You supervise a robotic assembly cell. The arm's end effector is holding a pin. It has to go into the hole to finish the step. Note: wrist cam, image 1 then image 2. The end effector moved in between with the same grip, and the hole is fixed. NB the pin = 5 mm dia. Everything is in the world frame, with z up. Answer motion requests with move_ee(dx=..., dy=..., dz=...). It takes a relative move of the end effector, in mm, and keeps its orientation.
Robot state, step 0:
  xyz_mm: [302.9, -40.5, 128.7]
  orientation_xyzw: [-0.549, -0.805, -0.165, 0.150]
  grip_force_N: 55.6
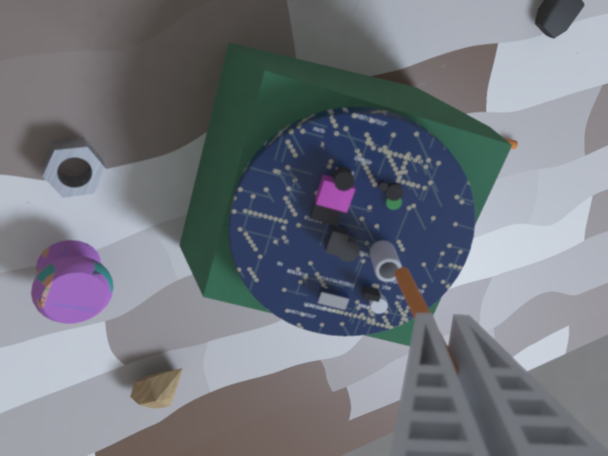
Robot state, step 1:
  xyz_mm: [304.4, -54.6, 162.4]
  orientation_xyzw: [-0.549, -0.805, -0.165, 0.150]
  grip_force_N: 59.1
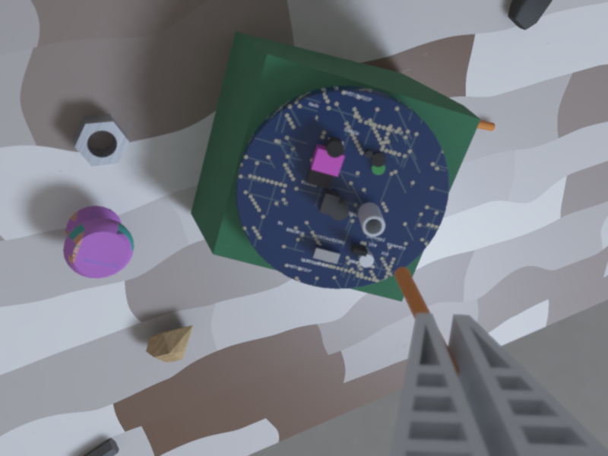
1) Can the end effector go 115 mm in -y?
move_ee(dx=0.0, dy=-115.0, dz=0.0)

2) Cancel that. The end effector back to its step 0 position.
move_ee(dx=-1.5, dy=14.1, dz=-33.7)
